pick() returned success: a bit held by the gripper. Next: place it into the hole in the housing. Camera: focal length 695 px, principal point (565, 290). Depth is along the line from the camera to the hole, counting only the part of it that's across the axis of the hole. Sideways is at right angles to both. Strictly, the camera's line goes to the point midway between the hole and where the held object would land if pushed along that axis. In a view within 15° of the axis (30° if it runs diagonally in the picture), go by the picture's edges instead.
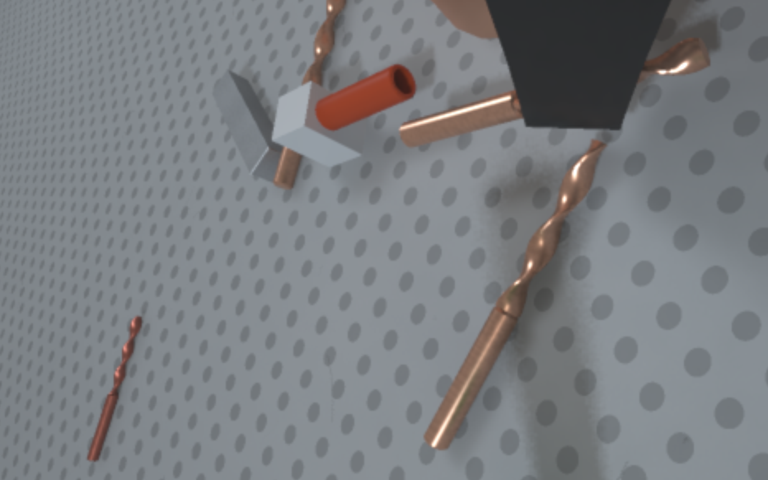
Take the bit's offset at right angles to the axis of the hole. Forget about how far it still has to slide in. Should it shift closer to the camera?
No
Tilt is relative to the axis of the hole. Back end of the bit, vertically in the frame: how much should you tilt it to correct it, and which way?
4°, up
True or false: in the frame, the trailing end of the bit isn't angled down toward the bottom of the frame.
False
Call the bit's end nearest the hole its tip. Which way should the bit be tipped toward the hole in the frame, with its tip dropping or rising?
dropping
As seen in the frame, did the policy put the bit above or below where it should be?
Below
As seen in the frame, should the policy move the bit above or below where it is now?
Above
